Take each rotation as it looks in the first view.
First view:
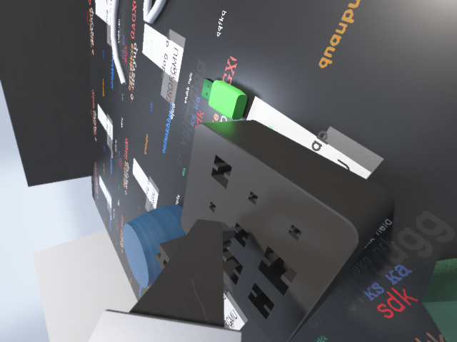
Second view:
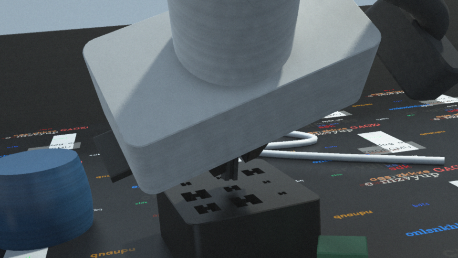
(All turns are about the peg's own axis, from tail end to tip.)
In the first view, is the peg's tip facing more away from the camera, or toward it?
away
